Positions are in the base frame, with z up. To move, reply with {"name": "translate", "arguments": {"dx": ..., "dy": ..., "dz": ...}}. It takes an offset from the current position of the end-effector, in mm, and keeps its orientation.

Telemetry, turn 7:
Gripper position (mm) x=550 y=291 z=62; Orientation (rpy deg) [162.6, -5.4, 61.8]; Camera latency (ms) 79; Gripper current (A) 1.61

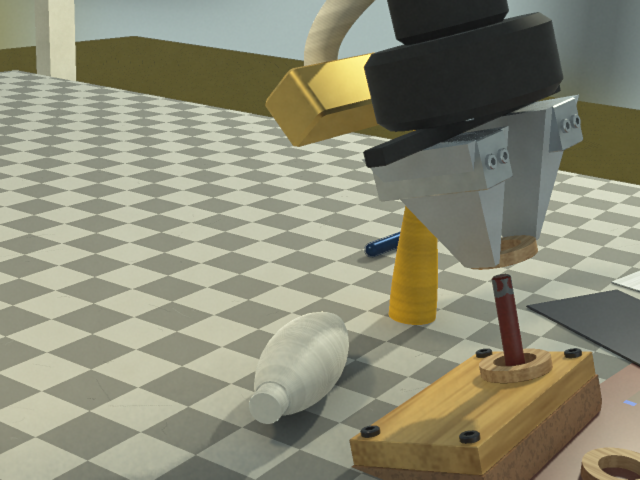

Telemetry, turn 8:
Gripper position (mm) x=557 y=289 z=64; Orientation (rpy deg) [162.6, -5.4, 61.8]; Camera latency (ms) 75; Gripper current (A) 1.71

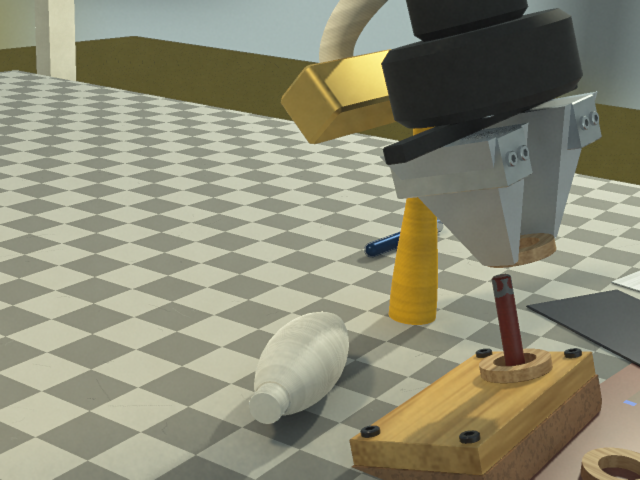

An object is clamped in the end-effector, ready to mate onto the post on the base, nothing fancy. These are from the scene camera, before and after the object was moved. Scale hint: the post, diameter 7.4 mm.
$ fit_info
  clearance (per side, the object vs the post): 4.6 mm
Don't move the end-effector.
{"name": "translate", "arguments": {"dx": 0, "dy": 0, "dz": 0}}
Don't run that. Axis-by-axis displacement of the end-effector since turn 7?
x=7 y=-2 z=2
